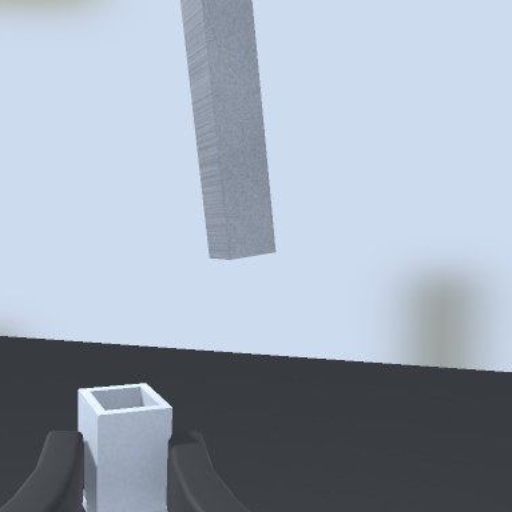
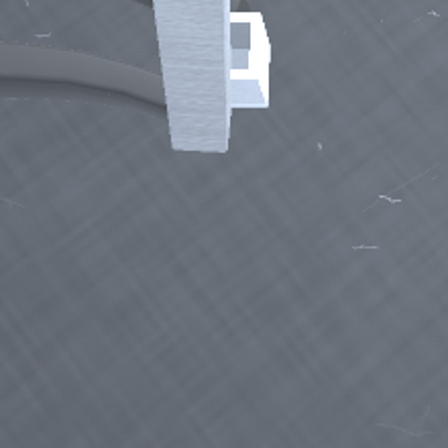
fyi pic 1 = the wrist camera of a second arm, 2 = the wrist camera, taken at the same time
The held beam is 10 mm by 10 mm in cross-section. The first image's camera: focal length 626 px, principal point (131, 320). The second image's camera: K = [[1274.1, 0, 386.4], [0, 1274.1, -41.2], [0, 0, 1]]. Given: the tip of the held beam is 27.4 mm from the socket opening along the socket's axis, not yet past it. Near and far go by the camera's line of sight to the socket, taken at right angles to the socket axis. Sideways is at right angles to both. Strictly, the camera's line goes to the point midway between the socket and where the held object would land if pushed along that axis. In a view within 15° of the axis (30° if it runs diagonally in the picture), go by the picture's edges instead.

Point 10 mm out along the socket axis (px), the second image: (218, 30)
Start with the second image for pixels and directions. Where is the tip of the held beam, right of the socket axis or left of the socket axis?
Left
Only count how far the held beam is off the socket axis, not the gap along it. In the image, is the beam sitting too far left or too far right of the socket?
Left
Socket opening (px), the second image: (224, 45)
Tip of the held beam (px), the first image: (241, 255)
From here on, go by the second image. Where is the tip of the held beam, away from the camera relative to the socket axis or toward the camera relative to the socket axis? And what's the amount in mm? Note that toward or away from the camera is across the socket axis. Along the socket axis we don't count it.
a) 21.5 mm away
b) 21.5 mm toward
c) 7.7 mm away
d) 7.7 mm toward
b
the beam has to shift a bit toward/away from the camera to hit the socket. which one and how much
away, 21.5 mm
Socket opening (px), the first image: (123, 397)
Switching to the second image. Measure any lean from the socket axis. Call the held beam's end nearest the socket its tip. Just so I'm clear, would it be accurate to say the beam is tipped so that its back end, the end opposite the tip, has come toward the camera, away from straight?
No
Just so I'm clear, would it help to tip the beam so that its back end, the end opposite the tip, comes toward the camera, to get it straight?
Yes
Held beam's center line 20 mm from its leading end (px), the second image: (199, 81)
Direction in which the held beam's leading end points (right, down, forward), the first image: [0.13, 0.98, 0.17]
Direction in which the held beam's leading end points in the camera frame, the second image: [-0.10, 0.48, 0.87]
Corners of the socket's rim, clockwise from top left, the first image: (89, 391), (140, 386), (159, 405), (105, 410)
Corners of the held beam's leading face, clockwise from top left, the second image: (177, 98), (231, 101), (227, 152), (171, 149)
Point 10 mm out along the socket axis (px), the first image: (124, 348)
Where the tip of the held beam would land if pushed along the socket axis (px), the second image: (220, 157)
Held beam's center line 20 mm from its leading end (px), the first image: (231, 151)
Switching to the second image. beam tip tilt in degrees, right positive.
-8.6
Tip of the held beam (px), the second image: (202, 125)
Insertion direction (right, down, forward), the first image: [-0.02, 0.97, 0.23]
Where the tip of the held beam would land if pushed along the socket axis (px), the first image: (233, 387)
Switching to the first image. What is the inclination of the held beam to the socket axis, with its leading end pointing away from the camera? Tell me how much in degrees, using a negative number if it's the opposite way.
-2.2
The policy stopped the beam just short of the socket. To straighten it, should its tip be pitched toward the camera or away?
Its tip should be pitched away from the camera.
